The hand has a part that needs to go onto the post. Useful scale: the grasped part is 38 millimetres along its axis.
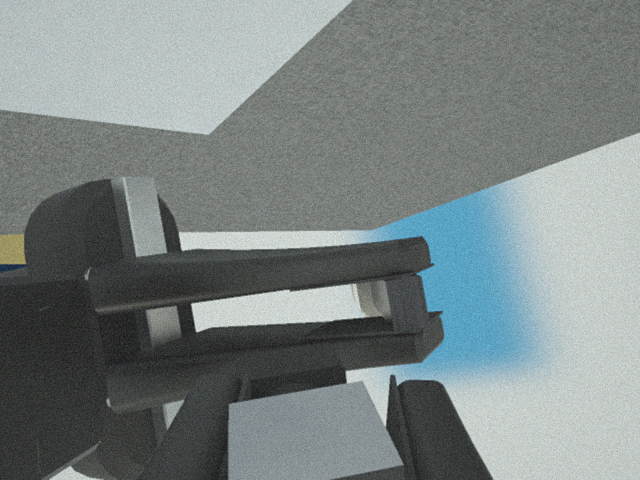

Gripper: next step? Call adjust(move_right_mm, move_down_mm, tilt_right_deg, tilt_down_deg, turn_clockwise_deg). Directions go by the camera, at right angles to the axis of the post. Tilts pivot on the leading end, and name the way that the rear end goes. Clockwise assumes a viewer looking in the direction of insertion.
adjust(22.2, -13.7, -9, -9, -3)

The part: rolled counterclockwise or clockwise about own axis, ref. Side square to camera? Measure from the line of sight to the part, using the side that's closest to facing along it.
Clockwise

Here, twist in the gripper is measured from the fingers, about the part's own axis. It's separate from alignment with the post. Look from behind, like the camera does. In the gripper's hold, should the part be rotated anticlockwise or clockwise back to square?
It should be rotated clockwise by 8 degrees.
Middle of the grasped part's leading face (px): (290, 403)
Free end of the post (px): (407, 303)
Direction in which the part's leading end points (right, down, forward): [-0.15, -0.15, 0.98]

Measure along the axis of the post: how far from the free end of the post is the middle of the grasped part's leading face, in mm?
Can't tell exactly when looking along the axis: roughly 16 to 27 mm. A side view would help.
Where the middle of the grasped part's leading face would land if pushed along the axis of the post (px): (297, 372)
